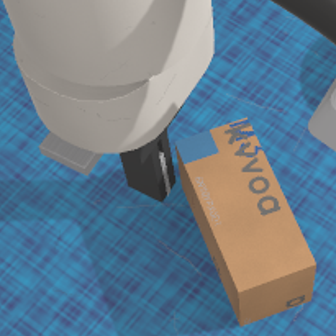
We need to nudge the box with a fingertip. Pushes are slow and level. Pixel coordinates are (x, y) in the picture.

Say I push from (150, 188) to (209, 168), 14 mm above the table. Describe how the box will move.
It slides, and turns clockwise by about 25° (seen from above).

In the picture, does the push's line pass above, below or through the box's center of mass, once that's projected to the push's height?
Above it

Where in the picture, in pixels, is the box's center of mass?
(243, 222)
